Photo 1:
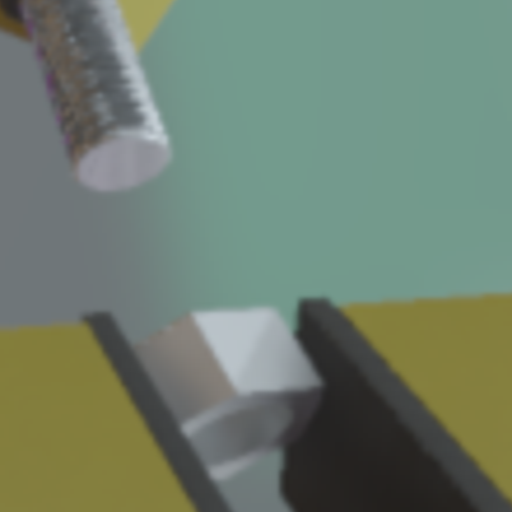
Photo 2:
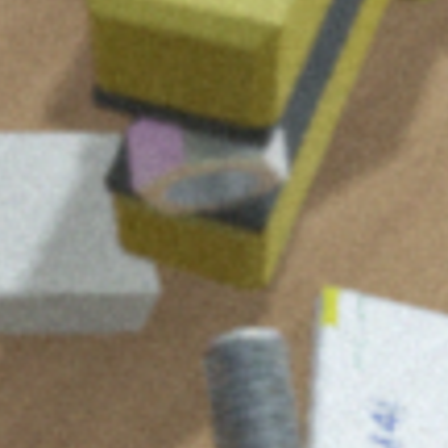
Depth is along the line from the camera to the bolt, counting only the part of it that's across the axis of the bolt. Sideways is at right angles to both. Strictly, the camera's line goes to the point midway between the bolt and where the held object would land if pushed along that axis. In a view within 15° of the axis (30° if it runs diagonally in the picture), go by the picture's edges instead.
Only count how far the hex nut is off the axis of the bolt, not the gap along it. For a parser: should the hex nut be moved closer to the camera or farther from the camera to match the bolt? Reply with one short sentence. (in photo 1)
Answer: It should be moved closer to the camera.
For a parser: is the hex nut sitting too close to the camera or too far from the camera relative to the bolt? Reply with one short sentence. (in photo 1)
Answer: It is too far from the camera.
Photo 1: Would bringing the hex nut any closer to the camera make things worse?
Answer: No
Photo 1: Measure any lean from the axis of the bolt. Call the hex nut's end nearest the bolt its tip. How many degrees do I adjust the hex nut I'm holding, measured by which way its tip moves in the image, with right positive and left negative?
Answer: 10.0°
